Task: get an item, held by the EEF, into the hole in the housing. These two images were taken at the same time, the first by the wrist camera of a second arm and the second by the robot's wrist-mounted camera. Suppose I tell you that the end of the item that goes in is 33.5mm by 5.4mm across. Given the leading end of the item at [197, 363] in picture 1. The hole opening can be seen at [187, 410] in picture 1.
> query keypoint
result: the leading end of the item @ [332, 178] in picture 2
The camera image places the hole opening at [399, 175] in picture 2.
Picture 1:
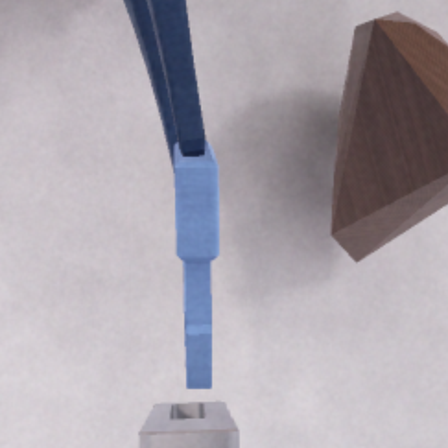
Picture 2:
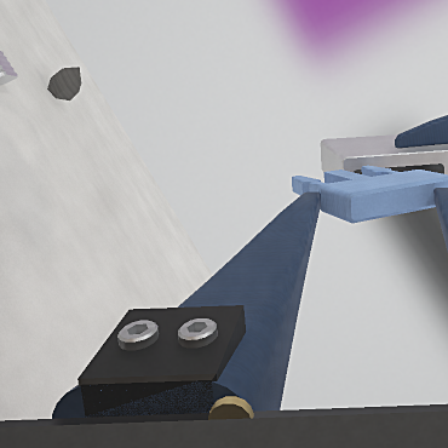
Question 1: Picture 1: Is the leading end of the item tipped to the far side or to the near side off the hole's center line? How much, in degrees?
18 degrees to the far side
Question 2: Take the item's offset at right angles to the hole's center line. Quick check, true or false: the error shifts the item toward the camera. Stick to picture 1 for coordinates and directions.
False
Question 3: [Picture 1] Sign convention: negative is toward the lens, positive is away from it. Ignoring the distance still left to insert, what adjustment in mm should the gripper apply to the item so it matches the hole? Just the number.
-26
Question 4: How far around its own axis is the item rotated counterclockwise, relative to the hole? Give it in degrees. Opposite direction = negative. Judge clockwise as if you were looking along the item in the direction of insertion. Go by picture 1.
+1
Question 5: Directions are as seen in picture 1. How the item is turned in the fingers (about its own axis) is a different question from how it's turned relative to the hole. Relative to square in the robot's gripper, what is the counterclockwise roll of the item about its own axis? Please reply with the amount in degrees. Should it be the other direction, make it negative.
+1
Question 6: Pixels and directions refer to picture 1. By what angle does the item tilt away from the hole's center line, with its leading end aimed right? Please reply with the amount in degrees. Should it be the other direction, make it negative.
-1
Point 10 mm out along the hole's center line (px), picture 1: [185, 358]
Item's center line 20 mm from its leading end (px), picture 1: [196, 276]
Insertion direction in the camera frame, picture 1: [0.03, 1.00, 0.02]
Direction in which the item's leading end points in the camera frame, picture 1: [0.01, 0.94, 0.33]
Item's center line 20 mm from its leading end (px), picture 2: [360, 186]
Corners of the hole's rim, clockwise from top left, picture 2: [353, 170], [444, 163], [444, 180], [353, 188]
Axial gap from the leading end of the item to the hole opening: 8 mm
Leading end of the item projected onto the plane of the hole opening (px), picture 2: [329, 174]
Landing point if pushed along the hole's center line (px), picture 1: [198, 400]
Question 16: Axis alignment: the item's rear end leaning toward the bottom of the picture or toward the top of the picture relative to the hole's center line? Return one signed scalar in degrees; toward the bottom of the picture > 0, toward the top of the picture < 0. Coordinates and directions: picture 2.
-1
